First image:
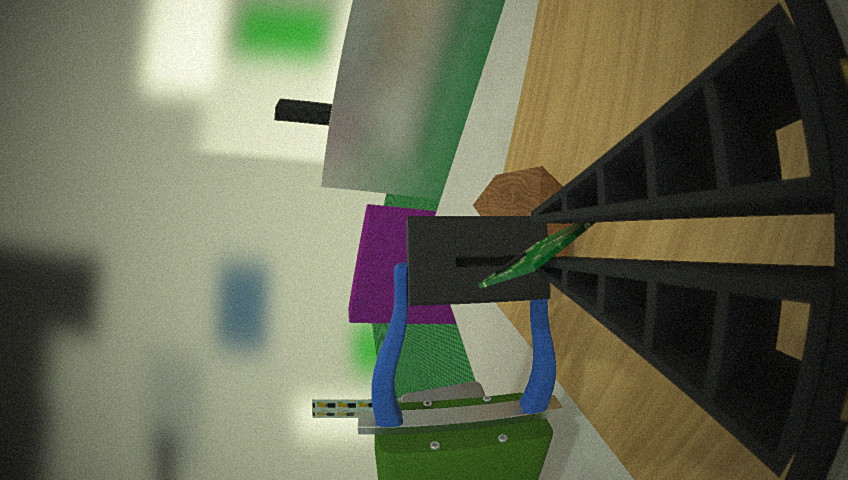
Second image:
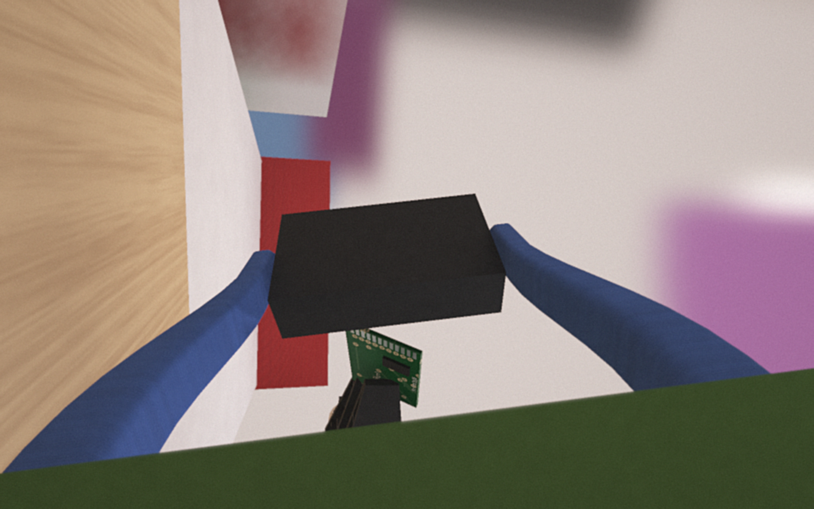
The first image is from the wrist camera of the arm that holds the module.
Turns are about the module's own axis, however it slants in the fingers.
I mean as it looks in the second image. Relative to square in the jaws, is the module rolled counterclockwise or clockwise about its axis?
Clockwise

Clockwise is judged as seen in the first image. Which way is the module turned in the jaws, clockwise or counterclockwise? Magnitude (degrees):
Counterclockwise, 31°

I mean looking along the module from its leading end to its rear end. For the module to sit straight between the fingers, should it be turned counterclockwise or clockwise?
Counterclockwise
